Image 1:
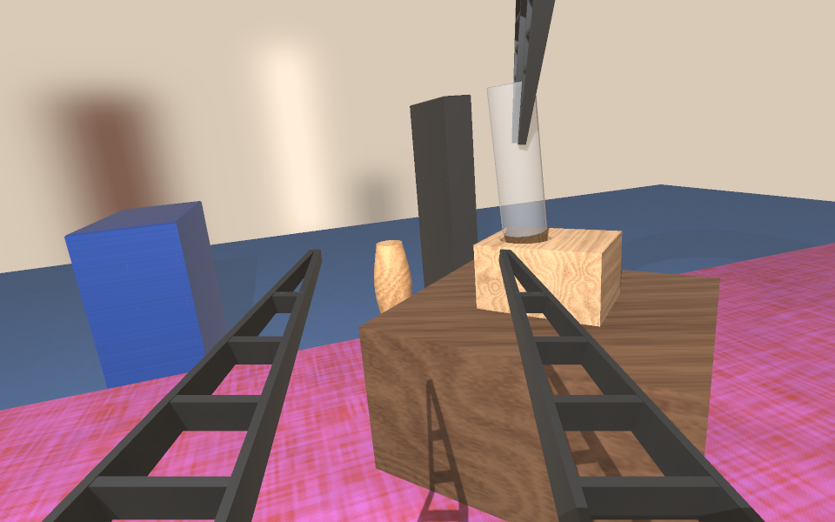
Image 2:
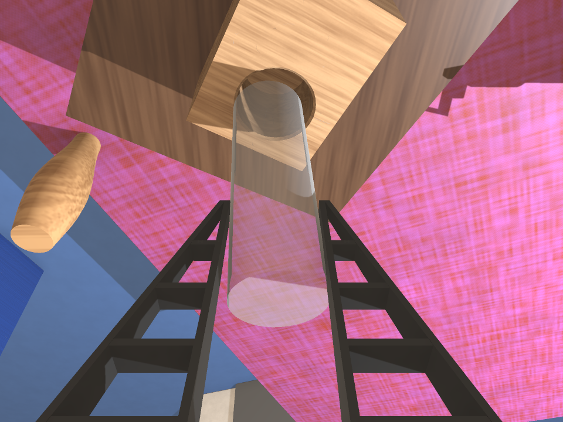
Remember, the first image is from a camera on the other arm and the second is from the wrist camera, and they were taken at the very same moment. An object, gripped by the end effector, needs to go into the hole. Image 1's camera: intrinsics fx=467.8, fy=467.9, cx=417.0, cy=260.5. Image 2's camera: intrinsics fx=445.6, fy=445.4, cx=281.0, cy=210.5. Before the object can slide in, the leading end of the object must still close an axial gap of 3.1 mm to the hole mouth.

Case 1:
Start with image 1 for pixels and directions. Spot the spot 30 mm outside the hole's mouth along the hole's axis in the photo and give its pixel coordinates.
(524, 190)
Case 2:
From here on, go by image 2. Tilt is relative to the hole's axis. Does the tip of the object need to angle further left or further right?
Further right
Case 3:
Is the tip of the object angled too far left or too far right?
Too far left
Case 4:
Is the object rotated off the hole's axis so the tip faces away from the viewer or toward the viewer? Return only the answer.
toward
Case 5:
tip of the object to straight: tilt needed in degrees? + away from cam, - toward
+4°
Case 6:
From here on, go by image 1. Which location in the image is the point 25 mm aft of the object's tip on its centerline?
(521, 193)
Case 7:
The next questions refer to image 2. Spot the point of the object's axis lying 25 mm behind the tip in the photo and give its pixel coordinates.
(270, 148)
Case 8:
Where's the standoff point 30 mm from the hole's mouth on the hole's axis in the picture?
(273, 146)
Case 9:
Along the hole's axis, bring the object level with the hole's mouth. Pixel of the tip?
(267, 106)
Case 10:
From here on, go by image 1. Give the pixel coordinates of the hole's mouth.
(525, 237)
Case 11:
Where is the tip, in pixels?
(524, 231)
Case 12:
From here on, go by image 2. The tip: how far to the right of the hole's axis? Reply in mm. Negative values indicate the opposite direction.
-2.8
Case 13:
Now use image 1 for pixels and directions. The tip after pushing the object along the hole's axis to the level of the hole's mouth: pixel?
(524, 236)
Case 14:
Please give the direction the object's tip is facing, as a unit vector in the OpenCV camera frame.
[0.16, 0.94, 0.31]
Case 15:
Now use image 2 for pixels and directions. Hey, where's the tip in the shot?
(267, 110)
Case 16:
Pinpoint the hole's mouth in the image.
(274, 106)
